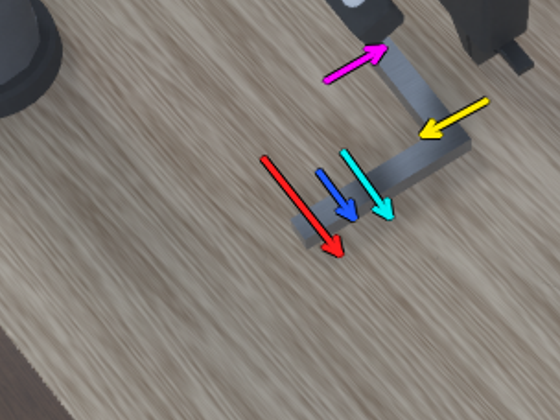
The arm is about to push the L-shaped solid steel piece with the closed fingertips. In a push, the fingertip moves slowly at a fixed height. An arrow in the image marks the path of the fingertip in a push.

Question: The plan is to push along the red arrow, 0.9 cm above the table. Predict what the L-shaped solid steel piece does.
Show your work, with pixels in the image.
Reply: The push goes from [263, 158] to [339, 253].
In the image, it goes mostly down.
The center of mass is at [393, 147].
The push's line passes left of the center of mass.
Pushing down, left of the center of mass, turns it counterclockwise.
Answer: It slides, and turns counterclockwise by about 25° (seen from above).
